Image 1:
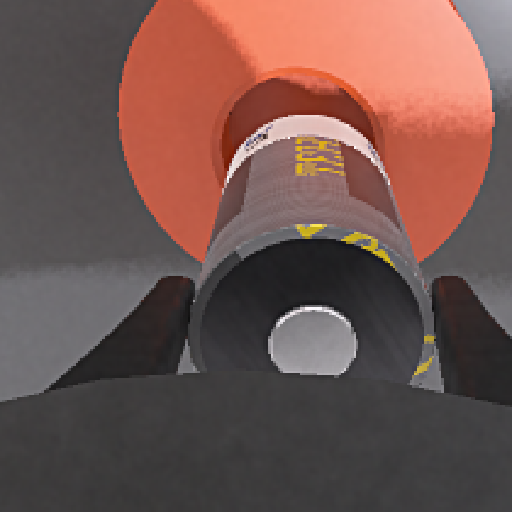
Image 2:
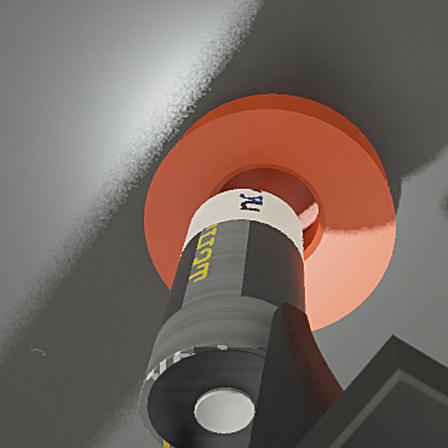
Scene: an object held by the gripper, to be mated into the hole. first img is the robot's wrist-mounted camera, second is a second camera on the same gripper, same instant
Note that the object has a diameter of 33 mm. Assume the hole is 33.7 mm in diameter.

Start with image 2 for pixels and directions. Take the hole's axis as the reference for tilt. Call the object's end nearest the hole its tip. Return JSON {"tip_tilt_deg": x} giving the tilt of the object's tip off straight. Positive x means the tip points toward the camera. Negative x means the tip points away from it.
{"tip_tilt_deg": 5}
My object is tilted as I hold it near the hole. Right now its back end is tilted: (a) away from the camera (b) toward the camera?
a
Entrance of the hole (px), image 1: (298, 155)
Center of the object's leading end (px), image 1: (307, 195)
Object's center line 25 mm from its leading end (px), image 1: (309, 240)
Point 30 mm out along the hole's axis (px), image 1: (289, 218)
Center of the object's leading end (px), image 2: (246, 237)
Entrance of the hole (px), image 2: (265, 220)
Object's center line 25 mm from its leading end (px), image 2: (239, 291)
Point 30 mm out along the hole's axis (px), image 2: (253, 268)
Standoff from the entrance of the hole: 12 mm
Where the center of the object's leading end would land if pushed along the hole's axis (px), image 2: (251, 220)
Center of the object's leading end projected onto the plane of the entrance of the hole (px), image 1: (309, 171)
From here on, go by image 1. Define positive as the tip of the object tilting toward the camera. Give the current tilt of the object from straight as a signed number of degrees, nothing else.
-7
